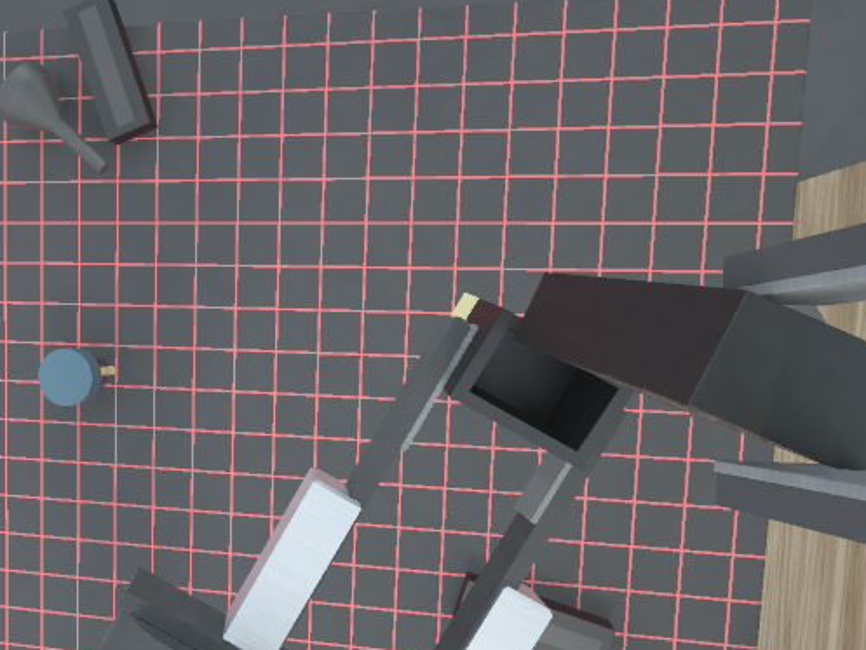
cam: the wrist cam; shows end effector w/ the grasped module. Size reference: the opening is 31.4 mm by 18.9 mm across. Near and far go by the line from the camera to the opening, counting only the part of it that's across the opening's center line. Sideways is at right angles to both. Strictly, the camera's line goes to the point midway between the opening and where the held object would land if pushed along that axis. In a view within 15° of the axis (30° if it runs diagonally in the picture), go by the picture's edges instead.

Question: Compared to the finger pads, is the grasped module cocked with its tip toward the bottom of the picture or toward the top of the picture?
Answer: up
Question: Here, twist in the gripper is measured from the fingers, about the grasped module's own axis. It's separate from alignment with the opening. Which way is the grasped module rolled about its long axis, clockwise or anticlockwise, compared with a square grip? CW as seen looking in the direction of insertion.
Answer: clockwise
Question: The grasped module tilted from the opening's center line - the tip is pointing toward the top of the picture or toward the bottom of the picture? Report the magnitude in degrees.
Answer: 2° down
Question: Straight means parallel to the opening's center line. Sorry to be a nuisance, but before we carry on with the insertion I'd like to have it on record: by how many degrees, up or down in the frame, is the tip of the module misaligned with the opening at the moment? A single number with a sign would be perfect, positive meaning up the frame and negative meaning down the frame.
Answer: -2°
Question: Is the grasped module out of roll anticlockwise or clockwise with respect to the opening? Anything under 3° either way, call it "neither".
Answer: anticlockwise
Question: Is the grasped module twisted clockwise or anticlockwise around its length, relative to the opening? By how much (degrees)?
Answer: 6° anticlockwise
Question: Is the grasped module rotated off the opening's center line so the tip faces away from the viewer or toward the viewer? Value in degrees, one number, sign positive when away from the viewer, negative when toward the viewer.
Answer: -3
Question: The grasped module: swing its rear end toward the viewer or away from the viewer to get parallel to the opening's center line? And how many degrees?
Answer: 3° toward
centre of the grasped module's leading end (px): (585, 330)
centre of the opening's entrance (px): (543, 390)
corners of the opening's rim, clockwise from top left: (509, 327), (619, 388), (577, 452), (469, 391)
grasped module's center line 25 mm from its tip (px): (628, 341)
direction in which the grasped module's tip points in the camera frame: [0.05, -0.15, 0.99]
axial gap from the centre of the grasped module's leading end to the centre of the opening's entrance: 3.6 mm
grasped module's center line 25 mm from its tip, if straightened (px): (621, 343)
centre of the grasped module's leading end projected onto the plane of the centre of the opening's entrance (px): (580, 328)
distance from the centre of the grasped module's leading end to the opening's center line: 17.7 mm
